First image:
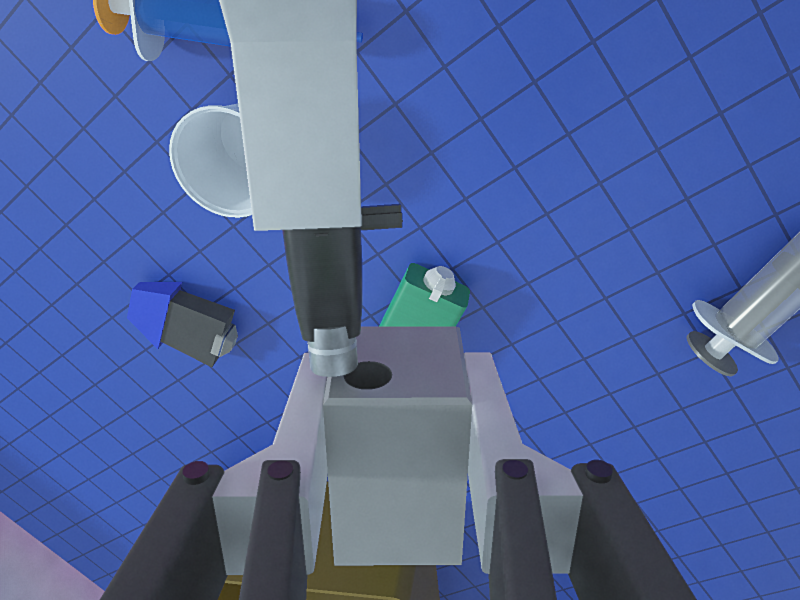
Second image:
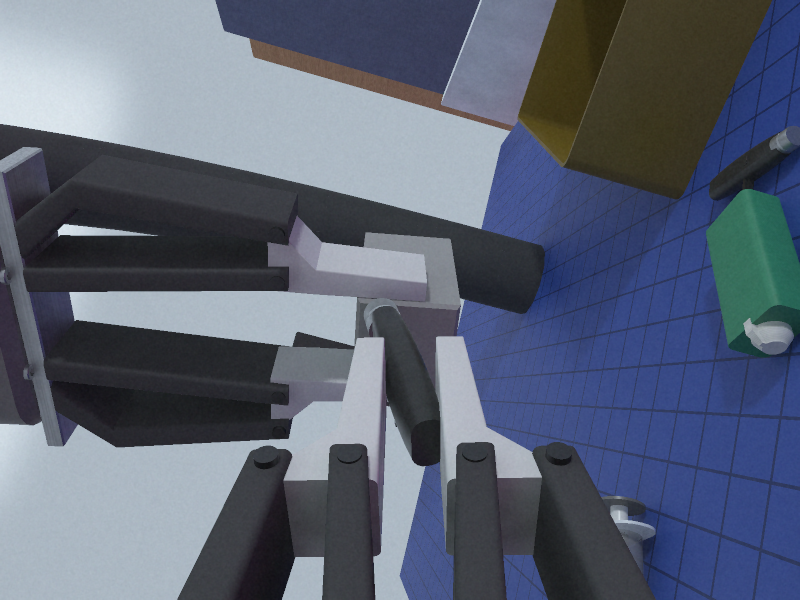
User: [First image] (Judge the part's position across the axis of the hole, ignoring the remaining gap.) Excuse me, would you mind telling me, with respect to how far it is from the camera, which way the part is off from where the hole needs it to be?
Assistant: Too near the camera
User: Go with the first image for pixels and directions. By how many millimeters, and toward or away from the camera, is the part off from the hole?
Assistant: 1.4 mm toward the camera.
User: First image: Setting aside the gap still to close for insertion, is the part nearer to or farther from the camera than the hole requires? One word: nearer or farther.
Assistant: nearer
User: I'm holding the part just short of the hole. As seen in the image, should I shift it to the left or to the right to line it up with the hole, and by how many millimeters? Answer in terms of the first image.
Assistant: To the right, 7.3 mm
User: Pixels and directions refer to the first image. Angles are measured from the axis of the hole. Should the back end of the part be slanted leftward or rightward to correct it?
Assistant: It should be slanted rightward.
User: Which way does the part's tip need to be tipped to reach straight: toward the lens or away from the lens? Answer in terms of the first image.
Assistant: Away from the lens, by 12°.
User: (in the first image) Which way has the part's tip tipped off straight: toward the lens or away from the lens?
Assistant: Toward the lens, by 12°.
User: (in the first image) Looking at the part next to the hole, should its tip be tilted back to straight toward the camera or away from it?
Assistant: Its tip should be tilted back away from the camera.
